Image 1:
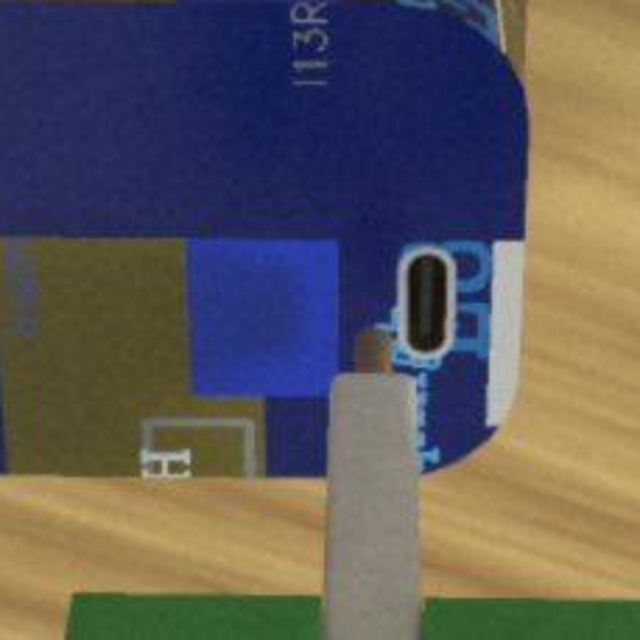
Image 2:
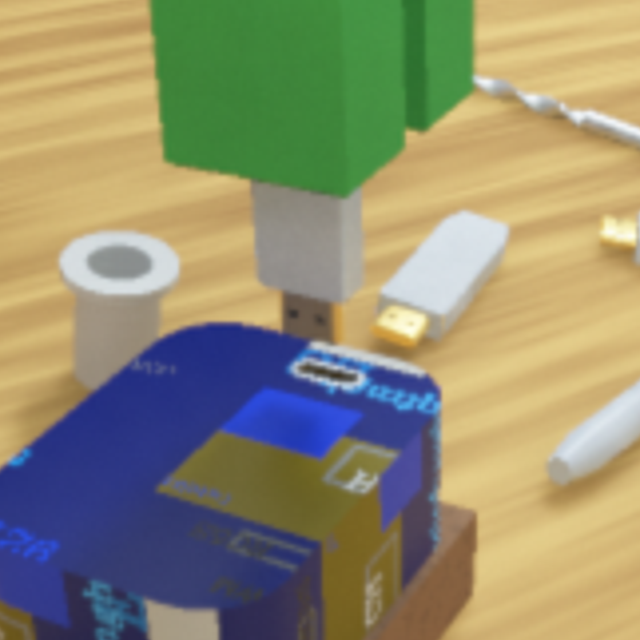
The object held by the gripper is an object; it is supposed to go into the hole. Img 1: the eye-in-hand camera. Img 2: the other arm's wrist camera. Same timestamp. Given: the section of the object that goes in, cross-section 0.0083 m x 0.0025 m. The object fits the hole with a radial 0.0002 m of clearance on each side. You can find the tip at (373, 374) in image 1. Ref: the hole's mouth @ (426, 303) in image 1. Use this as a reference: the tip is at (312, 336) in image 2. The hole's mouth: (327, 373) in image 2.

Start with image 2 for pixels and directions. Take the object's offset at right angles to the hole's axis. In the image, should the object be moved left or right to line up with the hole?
Right
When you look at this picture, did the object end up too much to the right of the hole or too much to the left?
left
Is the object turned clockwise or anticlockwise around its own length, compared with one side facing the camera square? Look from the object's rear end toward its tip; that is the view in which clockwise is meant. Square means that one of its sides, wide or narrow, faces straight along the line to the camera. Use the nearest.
clockwise
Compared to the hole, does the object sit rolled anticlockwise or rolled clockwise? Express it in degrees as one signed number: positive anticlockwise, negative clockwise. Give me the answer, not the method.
0
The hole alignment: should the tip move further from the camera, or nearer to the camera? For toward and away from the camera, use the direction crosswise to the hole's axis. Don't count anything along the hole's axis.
further
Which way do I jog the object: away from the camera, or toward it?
away
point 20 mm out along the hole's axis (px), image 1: (434, 502)
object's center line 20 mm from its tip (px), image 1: (371, 594)
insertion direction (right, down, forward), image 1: [0.01, -0.43, 0.90]
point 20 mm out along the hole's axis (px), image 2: (322, 230)
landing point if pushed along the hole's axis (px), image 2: (314, 388)
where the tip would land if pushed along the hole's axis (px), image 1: (373, 306)
